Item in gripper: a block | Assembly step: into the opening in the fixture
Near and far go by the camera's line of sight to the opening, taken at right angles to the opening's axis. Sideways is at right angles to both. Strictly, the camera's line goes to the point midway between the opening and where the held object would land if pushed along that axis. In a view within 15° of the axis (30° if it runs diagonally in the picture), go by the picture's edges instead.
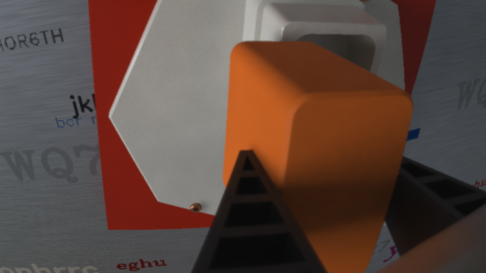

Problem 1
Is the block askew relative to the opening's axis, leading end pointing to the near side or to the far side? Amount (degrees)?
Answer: Far side, 9 degrees

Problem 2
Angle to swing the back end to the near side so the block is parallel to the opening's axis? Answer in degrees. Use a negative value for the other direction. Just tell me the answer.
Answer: -9

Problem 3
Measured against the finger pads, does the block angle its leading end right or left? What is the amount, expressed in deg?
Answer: Left, 1 degree

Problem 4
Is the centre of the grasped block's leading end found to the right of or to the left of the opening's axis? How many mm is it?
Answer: Left, 14.8 mm

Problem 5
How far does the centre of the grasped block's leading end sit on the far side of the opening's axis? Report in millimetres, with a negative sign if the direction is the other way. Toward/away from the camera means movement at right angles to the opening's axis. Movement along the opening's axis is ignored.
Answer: -12.0

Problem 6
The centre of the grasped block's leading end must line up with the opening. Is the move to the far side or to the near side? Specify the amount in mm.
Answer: Far side, 12.0 mm
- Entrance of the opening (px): (323,105)
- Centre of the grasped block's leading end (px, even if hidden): (270,118)
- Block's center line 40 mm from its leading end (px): (331,196)
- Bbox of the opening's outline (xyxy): [267, 33, 378, 168]
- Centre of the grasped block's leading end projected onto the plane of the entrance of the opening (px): (264,106)
